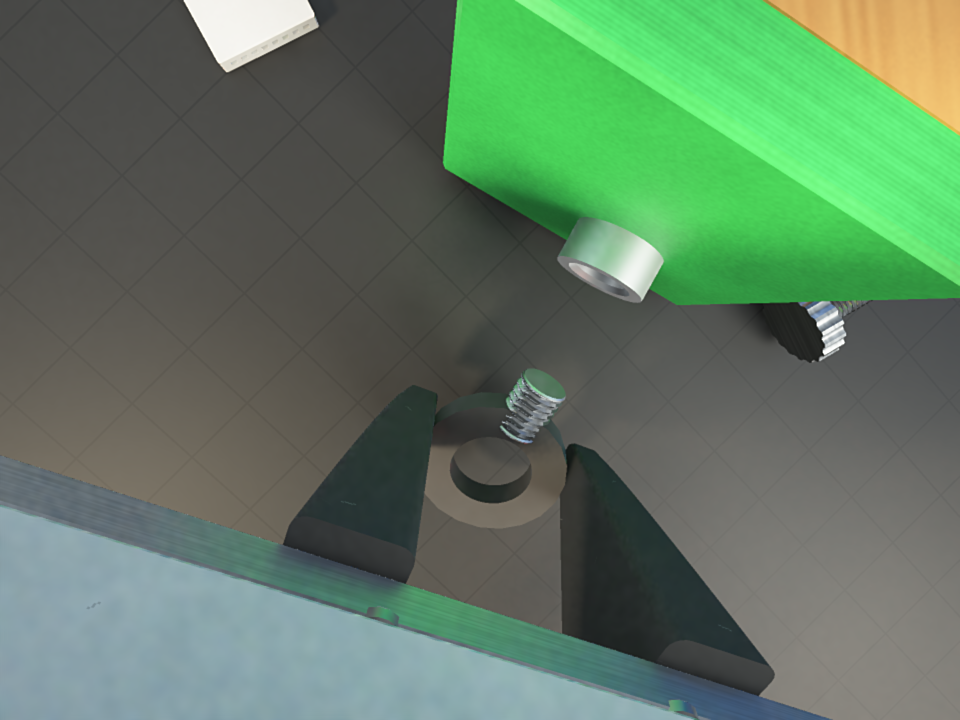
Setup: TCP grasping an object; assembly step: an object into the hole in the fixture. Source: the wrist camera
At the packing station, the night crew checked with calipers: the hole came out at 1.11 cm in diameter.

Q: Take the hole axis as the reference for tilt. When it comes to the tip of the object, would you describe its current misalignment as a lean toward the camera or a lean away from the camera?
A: Toward
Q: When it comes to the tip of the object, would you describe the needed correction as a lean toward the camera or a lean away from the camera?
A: Away
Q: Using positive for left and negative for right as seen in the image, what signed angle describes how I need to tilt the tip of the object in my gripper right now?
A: 5°
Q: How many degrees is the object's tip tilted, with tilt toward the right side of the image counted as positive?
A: 5°
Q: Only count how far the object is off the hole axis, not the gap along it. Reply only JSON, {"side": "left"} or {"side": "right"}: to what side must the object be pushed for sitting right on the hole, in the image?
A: {"side": "left"}
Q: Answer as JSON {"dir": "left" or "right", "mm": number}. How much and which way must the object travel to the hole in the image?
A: {"dir": "left", "mm": 0.7}
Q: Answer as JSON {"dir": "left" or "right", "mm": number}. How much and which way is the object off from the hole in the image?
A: {"dir": "right", "mm": 0.7}
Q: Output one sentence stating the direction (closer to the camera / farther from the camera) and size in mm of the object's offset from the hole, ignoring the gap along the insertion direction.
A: The object is 1.6 mm closer to the camera.
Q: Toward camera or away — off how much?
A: 1.6 mm toward the camera.
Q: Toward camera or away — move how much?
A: 1.6 mm away from the camera.
